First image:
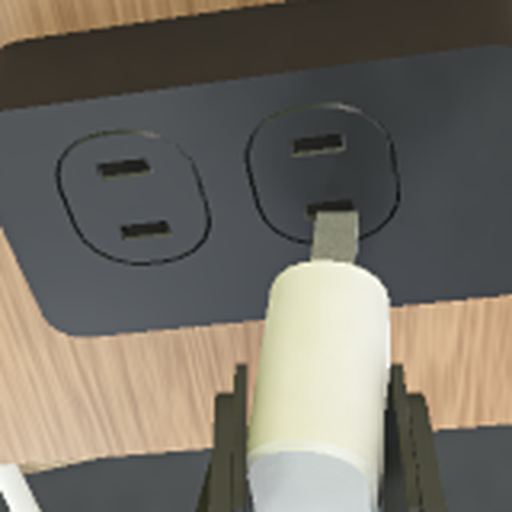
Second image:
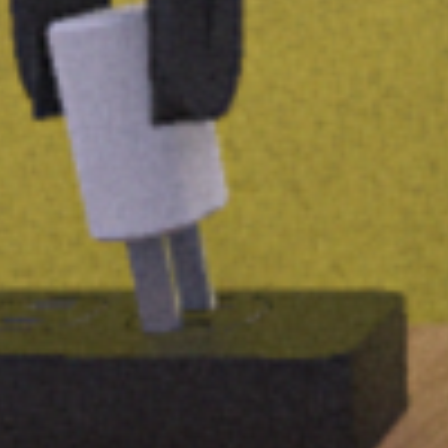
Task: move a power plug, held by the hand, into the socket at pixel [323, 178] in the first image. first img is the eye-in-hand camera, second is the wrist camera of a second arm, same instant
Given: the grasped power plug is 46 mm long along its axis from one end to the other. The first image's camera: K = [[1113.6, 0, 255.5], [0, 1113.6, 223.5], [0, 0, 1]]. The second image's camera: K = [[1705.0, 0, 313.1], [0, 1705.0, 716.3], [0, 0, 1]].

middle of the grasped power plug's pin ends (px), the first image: (340, 243)
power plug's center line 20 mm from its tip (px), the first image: (329, 344)
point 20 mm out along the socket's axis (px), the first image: (323, 273)
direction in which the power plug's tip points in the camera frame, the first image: [0.13, -0.71, 0.69]
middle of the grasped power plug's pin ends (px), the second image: (180, 321)
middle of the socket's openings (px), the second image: (200, 313)
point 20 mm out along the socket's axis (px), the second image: (190, 187)
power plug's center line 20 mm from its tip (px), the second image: (155, 191)
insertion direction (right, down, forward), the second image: [0.05, 0.91, 0.42]
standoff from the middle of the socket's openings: 1.5 mm
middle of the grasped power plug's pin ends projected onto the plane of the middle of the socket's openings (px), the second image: (181, 330)
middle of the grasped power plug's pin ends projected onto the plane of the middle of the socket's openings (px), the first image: (340, 236)
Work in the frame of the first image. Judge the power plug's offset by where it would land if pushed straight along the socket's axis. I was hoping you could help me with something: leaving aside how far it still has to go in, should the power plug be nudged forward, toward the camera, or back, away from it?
forward
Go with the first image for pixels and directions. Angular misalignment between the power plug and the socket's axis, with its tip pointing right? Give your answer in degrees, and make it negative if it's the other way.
5
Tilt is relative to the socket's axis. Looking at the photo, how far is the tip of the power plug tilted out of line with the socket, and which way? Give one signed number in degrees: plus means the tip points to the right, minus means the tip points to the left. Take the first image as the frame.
5°
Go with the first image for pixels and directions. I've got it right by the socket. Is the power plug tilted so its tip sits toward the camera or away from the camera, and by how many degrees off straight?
Tip toward the camera, 3°
